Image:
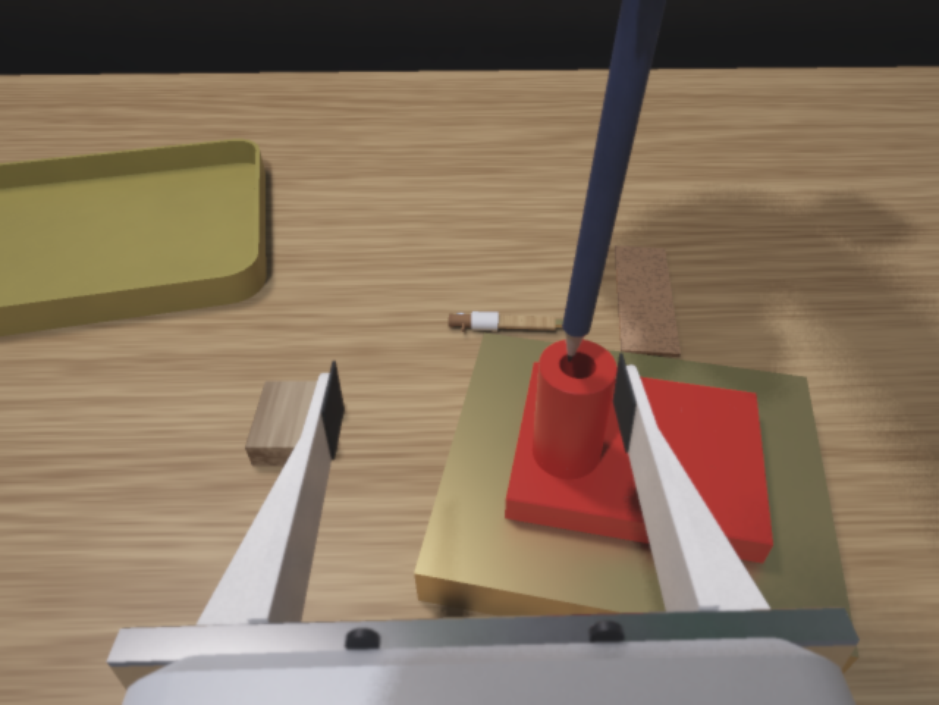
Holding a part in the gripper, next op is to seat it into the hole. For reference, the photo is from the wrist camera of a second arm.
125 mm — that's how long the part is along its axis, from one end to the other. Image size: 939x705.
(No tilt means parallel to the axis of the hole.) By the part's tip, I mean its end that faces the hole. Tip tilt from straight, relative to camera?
4° away from the camera.
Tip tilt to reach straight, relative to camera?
4° toward the camera.
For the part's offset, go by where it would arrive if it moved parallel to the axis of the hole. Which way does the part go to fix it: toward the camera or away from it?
Away from the camera, 2.3 mm.
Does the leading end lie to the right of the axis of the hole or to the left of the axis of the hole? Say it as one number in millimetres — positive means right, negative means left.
-2.9
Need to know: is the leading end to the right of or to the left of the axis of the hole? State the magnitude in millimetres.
2.9 mm left
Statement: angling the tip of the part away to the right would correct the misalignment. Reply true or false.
true
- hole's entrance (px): x=577, y=364
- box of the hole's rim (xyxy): [559, 351, 596, 378]
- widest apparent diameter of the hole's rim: 37 px
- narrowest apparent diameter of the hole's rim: 26 px
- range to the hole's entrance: 22.6 cm
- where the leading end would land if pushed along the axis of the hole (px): x=568, y=368
